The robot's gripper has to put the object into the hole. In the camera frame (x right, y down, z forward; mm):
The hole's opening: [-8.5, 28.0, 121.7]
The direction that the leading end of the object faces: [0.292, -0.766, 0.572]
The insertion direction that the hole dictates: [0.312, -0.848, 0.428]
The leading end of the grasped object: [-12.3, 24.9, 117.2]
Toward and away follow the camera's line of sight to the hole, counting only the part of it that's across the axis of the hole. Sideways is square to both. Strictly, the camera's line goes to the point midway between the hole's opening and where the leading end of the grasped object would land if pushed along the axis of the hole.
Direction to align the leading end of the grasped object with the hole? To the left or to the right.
right
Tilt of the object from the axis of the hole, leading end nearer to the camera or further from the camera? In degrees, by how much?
10° further
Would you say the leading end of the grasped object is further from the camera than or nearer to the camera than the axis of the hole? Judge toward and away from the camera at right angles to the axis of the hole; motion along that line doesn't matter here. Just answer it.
nearer
